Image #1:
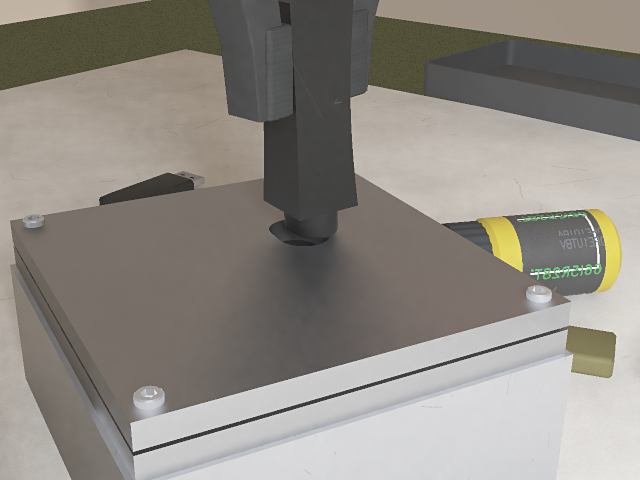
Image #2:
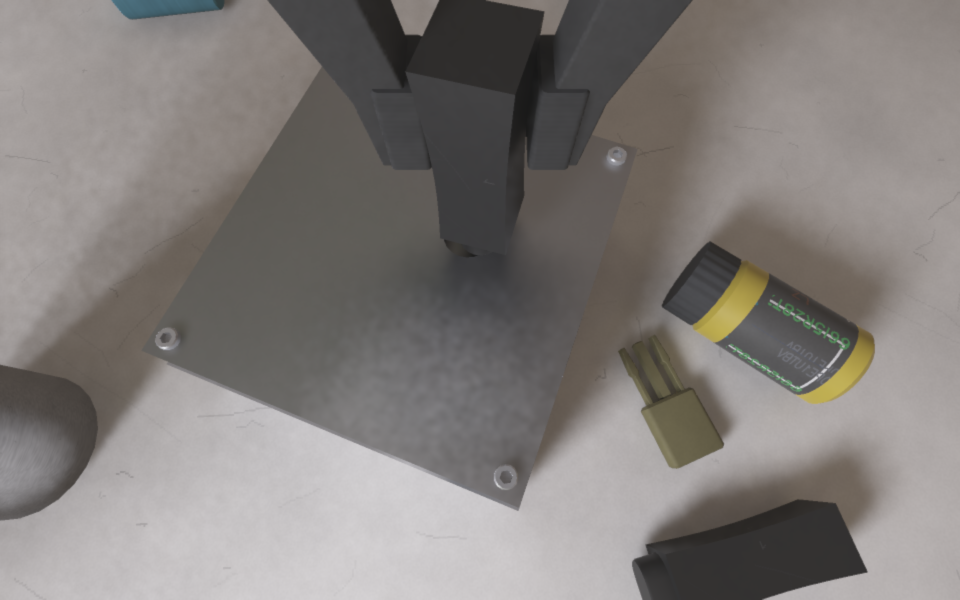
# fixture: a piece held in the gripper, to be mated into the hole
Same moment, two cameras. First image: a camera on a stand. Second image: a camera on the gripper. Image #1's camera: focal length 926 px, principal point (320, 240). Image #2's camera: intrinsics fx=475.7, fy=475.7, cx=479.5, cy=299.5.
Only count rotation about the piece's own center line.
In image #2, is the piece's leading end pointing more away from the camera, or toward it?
Away

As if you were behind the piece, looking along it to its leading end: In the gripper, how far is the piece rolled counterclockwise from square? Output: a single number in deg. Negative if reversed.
-17

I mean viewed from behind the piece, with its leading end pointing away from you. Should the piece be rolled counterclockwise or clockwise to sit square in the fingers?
Counterclockwise

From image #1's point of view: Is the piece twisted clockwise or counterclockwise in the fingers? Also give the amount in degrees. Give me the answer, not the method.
Clockwise, 17°

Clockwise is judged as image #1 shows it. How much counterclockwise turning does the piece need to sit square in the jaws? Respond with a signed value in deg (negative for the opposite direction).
17
